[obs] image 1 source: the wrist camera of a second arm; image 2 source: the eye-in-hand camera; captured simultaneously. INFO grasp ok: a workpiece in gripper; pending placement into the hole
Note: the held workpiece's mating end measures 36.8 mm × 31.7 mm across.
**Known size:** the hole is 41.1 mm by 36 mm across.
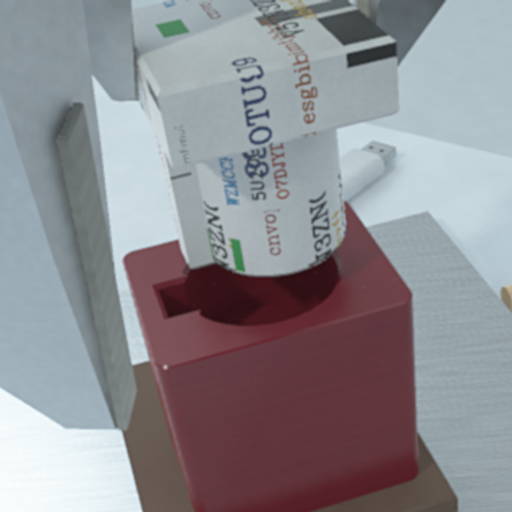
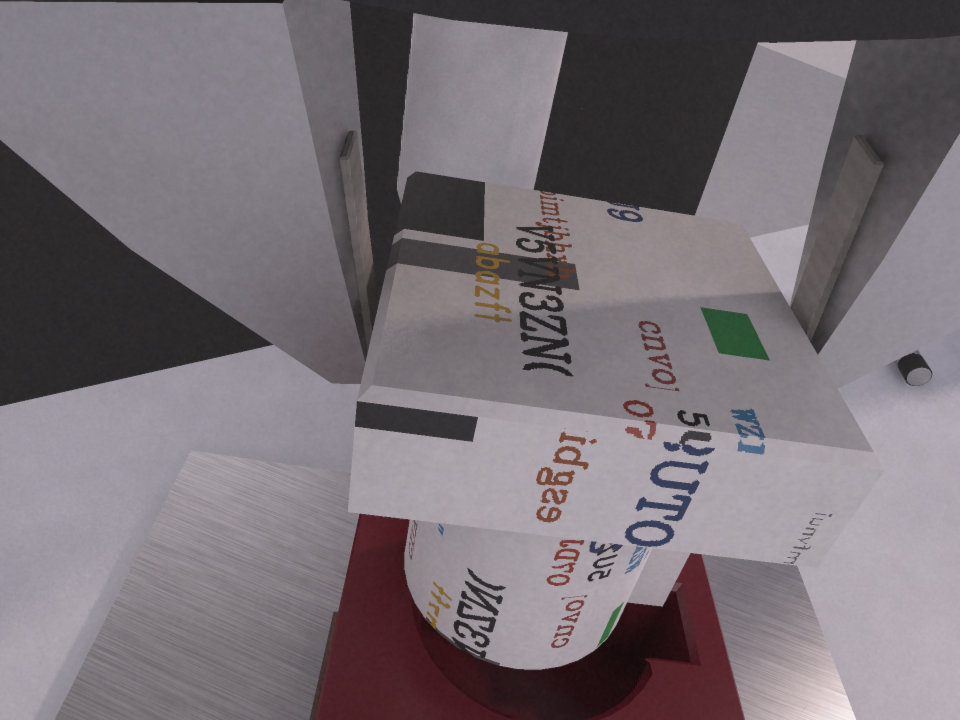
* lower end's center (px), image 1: [276, 239]
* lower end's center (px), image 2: [513, 570]
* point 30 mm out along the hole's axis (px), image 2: [585, 460]
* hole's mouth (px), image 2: [537, 602]
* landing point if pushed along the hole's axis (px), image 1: [280, 267]
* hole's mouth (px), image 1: [260, 274]
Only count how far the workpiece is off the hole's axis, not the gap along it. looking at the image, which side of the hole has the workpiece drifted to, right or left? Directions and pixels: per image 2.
left
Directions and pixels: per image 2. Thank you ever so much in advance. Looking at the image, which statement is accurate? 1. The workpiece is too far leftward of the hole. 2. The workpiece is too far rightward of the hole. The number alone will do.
1
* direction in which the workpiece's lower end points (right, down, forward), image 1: [0.09, 0.74, 0.66]
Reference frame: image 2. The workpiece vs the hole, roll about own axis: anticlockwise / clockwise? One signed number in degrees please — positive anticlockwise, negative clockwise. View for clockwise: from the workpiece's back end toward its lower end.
1
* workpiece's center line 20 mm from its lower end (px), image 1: [264, 158]
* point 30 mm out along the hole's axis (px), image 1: [241, 156]
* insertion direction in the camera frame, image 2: [-0.16, 0.79, 0.59]
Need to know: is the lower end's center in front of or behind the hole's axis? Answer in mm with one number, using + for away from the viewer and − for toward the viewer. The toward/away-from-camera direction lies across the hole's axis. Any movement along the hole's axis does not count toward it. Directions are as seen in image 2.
-2
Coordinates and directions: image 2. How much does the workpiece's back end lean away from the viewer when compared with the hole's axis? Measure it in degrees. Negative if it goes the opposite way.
-1
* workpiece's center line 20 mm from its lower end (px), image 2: [543, 473]
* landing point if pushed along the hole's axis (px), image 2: [504, 602]
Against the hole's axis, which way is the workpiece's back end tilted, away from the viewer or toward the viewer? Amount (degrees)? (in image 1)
1° away
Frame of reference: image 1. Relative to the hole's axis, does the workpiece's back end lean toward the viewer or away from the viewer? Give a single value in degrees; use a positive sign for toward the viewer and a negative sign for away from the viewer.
-1
